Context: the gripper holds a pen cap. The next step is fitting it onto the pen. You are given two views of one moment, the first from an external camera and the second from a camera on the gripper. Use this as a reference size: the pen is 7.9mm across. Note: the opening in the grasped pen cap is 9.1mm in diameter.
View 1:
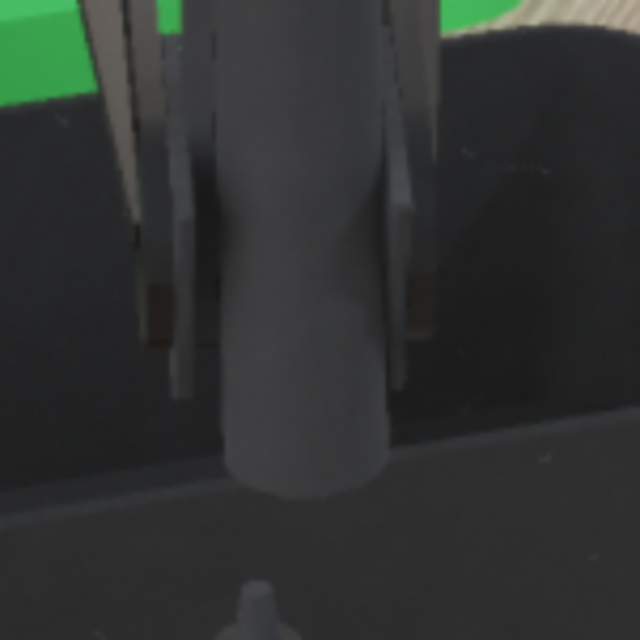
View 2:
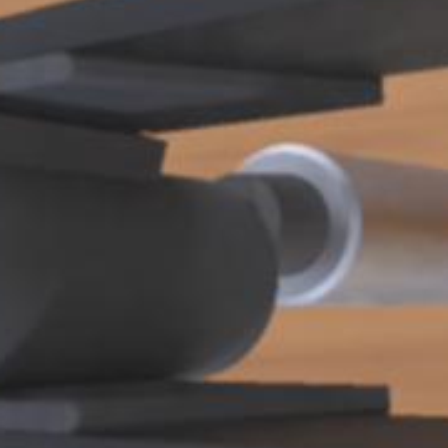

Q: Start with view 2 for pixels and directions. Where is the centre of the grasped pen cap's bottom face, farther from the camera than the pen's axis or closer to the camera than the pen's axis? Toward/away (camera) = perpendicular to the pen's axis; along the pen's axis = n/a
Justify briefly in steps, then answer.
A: View 2: leading end at (189, 278), pen at (202, 219)
View 1: leading end at (305, 458), pen at (256, 588)
Let g be the gap along the axis, d the offset away from view 2's camera, and s the offset downward in view 2
s ≈ 4.0 mm
In view 2 it looks 0.5 mm out along the axis: 0.47 g + 0.88 d - 0.03 s = 0.5
In view 1 it looks 10.1 mm out along the axis: 0.85 g - 0.52 d - 0.01 s = 10.1
Solving: g = 9.3 mm, d = -4.3 mm
Answer: closer

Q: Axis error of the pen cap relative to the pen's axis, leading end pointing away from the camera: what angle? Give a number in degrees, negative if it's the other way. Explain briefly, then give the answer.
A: If it were straight, the pen cap would be seen about 28° from end-on
It's seen about 28° from end-on
Its rear end leans 28 - 28 = 0°
Answer: 0
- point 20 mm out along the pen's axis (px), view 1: (253, 368)
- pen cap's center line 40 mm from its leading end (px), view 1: (296, 6)
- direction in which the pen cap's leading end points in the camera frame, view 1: [0.02, 0.92, 0.39]
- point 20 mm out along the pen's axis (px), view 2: (49, 208)
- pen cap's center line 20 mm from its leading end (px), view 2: (22, 272)
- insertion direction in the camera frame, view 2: [0.54, 0.01, 0.84]
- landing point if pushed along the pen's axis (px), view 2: (253, 279)
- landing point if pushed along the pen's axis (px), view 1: (306, 560)
